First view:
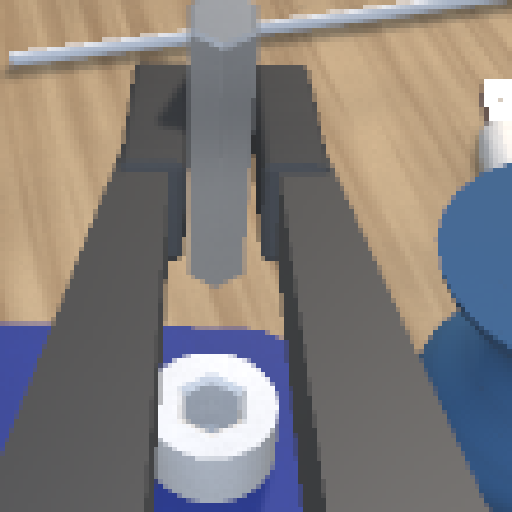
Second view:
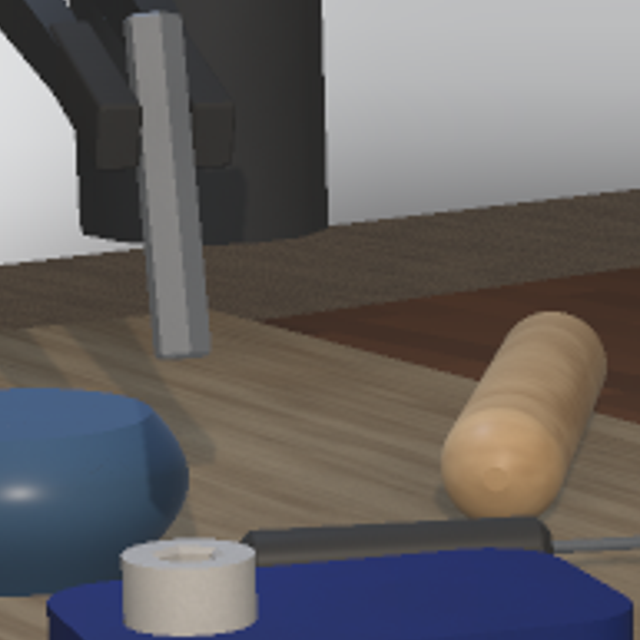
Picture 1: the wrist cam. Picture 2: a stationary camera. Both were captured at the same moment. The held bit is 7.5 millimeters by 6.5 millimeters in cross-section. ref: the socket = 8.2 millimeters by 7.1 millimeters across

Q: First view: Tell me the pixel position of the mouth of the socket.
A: (211, 403)
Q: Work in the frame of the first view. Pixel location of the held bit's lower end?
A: (215, 262)
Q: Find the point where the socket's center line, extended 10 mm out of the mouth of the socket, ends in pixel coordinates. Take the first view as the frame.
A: (213, 351)
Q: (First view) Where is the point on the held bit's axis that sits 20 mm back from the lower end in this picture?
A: (218, 163)
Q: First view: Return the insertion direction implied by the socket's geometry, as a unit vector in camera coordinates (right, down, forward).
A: [-0.01, 0.81, 0.59]
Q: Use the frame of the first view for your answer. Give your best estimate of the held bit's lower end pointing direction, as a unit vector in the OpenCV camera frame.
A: [0.00, 0.64, 0.76]
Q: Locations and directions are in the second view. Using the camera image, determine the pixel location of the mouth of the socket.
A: (188, 553)
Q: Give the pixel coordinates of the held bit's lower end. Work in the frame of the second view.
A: (183, 357)
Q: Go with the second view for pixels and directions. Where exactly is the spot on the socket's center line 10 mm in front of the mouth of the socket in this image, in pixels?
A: (185, 478)
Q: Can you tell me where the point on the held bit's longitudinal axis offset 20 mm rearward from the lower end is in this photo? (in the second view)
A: (168, 201)
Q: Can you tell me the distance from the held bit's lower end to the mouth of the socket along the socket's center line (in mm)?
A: 26
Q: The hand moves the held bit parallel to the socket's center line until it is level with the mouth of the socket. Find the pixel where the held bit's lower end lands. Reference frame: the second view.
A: (189, 553)
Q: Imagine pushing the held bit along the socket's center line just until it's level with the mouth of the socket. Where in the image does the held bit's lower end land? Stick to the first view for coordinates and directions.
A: (210, 404)
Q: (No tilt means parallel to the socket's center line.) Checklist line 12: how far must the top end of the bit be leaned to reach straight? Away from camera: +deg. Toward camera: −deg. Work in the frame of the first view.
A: 14°
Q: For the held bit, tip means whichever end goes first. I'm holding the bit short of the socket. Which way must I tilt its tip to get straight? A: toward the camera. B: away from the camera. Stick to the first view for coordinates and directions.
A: A
